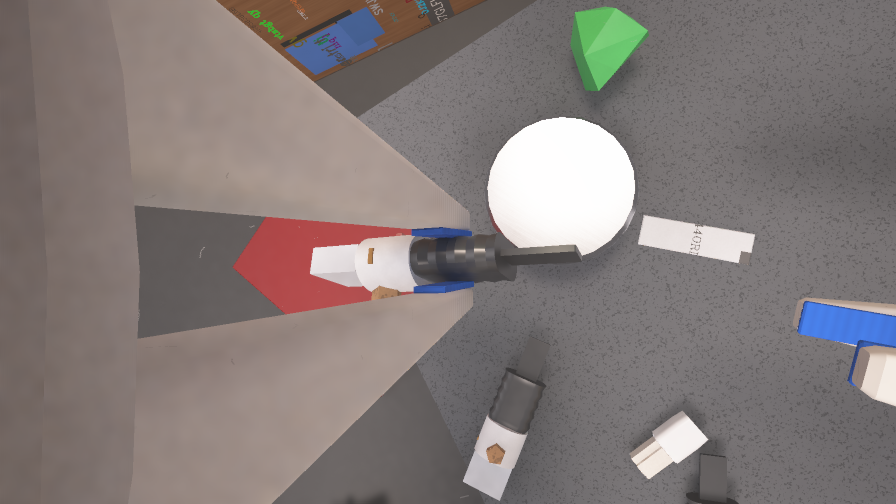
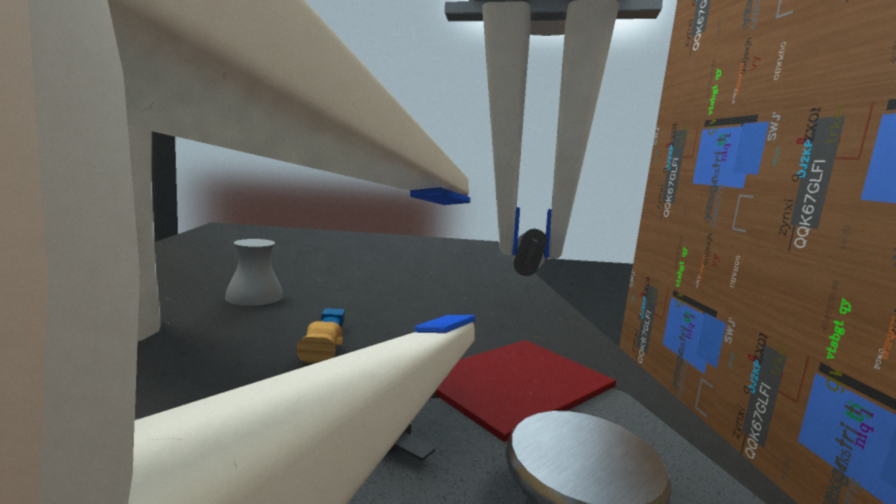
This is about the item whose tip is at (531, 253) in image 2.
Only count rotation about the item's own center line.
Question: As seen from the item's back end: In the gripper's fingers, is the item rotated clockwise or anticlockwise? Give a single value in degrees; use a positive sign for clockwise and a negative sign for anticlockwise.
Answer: -15

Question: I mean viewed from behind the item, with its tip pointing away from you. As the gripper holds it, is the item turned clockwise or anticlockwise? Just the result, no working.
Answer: Anticlockwise

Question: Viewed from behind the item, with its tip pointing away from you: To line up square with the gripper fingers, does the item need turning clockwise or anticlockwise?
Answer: Clockwise

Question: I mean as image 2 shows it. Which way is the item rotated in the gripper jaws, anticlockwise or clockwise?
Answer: Clockwise
